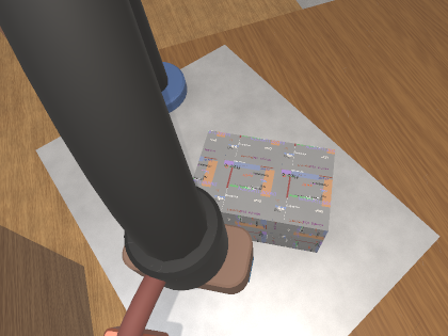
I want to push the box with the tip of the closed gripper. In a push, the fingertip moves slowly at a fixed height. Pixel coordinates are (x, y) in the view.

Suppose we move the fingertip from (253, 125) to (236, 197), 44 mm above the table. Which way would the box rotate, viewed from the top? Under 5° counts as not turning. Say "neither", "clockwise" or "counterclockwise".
counterclockwise
